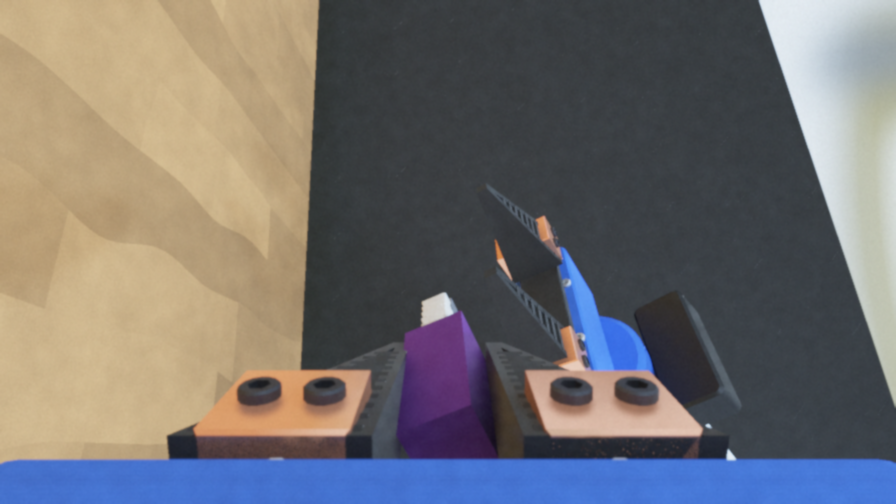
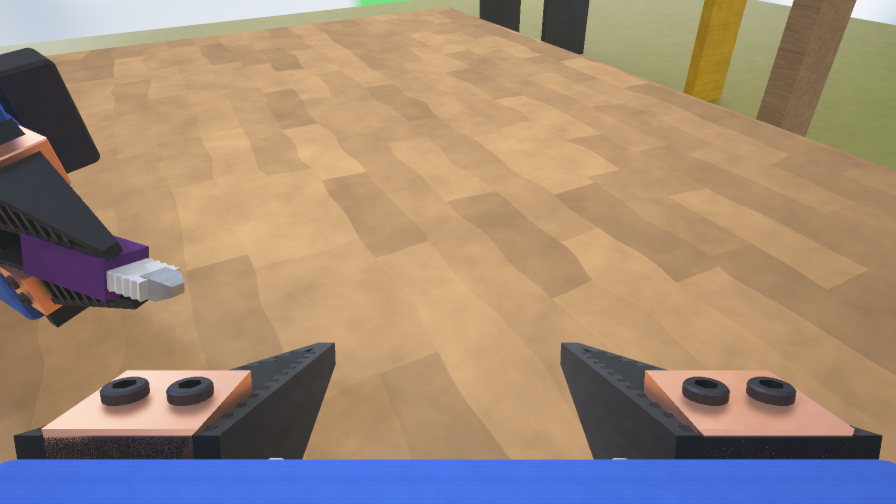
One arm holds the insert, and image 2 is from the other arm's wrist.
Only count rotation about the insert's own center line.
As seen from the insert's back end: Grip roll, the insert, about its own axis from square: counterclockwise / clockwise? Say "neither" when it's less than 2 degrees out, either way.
Counterclockwise
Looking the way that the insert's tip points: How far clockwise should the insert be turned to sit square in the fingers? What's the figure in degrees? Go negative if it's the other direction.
24
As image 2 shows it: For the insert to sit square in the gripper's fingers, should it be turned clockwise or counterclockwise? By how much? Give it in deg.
24 degrees counterclockwise
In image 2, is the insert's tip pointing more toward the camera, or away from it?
Toward
